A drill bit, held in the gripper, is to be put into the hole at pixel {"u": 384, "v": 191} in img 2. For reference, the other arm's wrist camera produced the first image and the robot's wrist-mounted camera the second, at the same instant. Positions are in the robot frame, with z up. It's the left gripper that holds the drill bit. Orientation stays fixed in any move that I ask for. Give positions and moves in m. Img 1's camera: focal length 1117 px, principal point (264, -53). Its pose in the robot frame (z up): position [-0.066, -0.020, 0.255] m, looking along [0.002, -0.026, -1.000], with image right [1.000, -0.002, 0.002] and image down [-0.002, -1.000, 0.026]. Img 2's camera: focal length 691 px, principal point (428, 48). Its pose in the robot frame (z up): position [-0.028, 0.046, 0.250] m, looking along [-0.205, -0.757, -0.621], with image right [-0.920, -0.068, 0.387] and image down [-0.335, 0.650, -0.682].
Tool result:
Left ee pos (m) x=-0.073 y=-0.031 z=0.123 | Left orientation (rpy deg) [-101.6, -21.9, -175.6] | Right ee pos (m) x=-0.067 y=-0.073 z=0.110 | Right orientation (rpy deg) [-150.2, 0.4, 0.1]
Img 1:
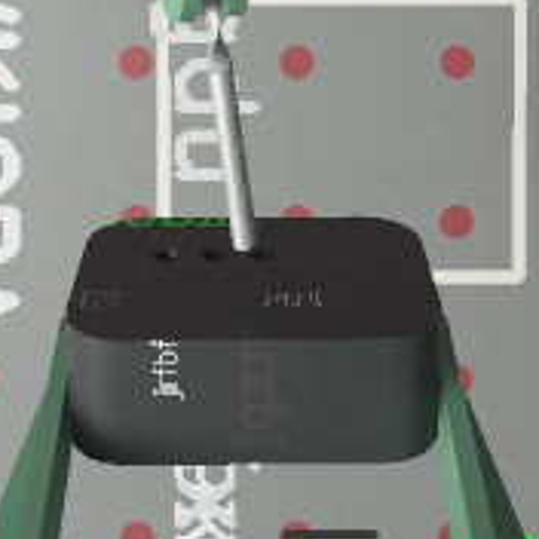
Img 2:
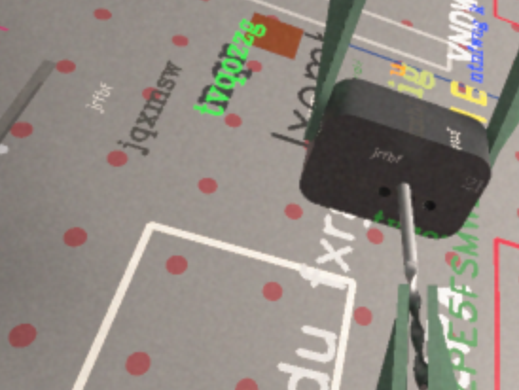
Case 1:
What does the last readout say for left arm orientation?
[-101.6, -21.9, -175.6]
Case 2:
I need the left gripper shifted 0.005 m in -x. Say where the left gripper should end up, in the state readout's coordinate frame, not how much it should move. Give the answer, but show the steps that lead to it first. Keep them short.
Now at x=-0.073 y=-0.031 z=0.123
Move by x=-0.005 y=0.000 z=0.000
x: -0.073 - 0.005 = -0.078
y: -0.031 + 0.000 = -0.031
z: 0.123 + 0.000 = 0.123
Answer: x=-0.078 y=-0.031 z=0.123
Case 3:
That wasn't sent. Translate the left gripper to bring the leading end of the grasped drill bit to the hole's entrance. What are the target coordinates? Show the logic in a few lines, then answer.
Now at x=-0.073 y=-0.031 z=0.123
Move by x=0.002 y=-0.004 z=-0.009
x: -0.073 + 0.002 = -0.071
y: -0.031 - 0.004 = -0.035
z: 0.123 - 0.009 = 0.114
Answer: x=-0.071 y=-0.035 z=0.114
